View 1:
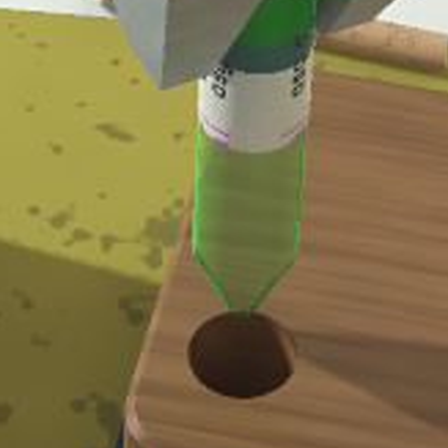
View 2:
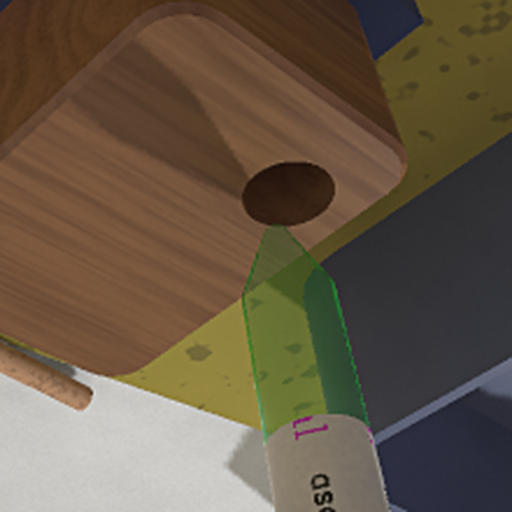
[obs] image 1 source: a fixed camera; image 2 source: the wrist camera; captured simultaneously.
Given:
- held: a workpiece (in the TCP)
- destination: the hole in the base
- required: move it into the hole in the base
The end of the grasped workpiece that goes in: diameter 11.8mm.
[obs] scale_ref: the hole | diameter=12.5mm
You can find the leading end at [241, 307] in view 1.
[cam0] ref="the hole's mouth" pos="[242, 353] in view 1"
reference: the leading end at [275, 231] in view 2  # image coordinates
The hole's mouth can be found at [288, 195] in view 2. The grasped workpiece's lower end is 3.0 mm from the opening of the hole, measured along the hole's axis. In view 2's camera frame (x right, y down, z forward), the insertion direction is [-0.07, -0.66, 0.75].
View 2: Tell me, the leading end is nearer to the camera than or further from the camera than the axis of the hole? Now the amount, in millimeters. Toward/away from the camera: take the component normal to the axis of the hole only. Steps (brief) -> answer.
View 2: leading end at [275, 231], hole at [288, 195]
View 1: leading end at [241, 307], hole at [242, 353]
Let g be the gap along the axis, d the offset away from view 2's camera, and s the offset to the right in view 2
s ≈ -2.7 mm
In view 2 it looks 4.4 mm out along the axis: 0.74 g + 0.68 d + 0.01 s = 4.4
In view 1 it looks -0.4 mm across the axis (right is positive): -0.71 d - 0.7 s = -0.4
Solving: g = 3.0 mm, d = 3.2 mm
So: further, 3.2 mm

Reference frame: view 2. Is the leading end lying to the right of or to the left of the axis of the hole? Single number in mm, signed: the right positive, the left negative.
-2.7

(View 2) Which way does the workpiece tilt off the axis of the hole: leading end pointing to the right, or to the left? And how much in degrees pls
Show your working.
Leading end at [275, 231]
30 mm back along its center line: [316, 433]
If it were straight, that would be at [316, 433]
The difference has a component of 0.0 px to the left
At about 9.02 px/mm, that's 0.0 / 9.02 = 0.0 mm
Its back end leans asin(0.0 / 30) = 0° that way
So: 0°
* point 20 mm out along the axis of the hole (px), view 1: [250, 232]
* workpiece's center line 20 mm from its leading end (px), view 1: [249, 184]
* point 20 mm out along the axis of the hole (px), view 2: [315, 317]
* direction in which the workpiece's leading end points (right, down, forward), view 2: [-0.07, -0.66, 0.75]
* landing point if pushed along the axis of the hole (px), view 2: [272, 215]
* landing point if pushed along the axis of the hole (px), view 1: [240, 324]

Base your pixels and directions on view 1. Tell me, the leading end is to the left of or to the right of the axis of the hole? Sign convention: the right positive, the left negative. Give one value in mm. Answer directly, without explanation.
-0.4
